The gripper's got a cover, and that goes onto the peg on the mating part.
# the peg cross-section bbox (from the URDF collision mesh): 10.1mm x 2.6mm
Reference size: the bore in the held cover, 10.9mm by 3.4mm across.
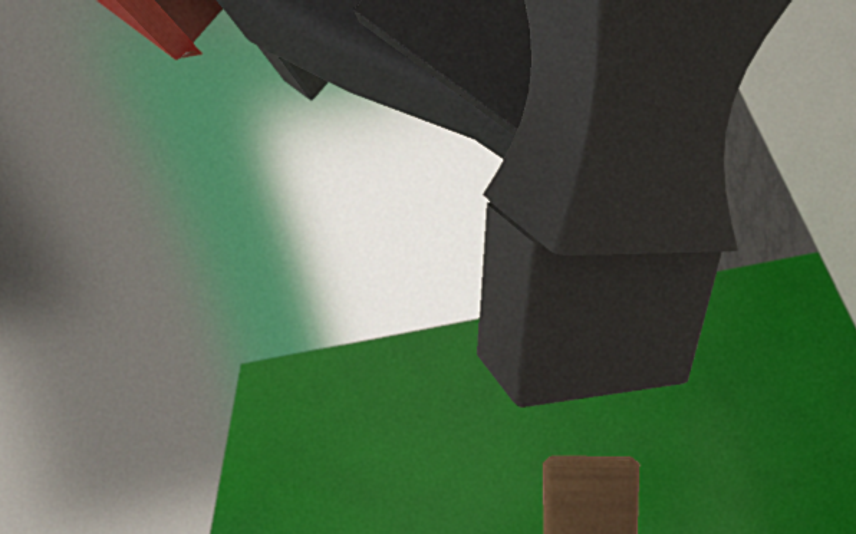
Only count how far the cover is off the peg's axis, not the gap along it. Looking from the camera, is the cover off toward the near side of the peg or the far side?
Near side

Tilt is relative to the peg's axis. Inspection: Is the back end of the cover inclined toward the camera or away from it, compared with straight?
The back end is inclined 20° toward the camera.

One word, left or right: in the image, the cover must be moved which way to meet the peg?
right

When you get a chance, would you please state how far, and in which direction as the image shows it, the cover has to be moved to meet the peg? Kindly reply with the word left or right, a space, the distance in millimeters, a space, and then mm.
right 1 mm

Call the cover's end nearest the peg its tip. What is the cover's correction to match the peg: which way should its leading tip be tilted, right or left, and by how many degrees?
Right, 8 degrees

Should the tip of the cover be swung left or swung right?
It should be swung right.

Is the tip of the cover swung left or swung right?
It's swung left.

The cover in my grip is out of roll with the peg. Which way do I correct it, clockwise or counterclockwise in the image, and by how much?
Clockwise, by 31°.

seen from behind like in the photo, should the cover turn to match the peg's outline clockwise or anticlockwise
clockwise
